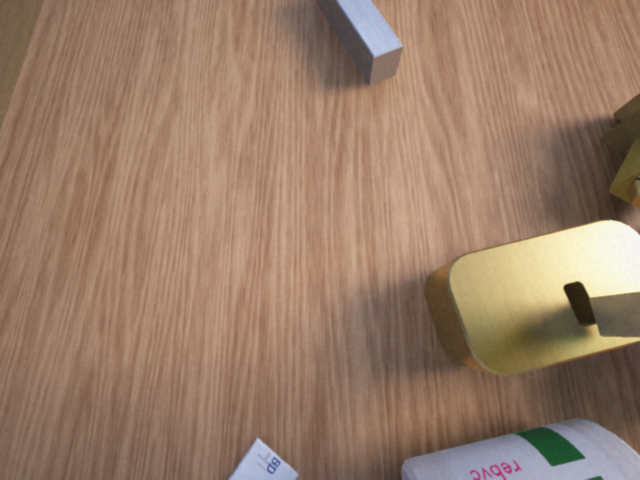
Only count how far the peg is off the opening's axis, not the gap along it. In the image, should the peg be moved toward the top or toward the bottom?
Top
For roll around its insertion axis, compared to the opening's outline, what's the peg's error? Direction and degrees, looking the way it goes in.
Clockwise 11°
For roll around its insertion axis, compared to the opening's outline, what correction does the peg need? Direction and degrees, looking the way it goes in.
Counterclockwise 11°
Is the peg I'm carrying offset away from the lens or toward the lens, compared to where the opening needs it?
It's offset away from the lens.
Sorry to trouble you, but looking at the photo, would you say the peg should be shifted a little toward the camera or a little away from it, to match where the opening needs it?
toward
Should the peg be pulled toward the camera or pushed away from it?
pulled
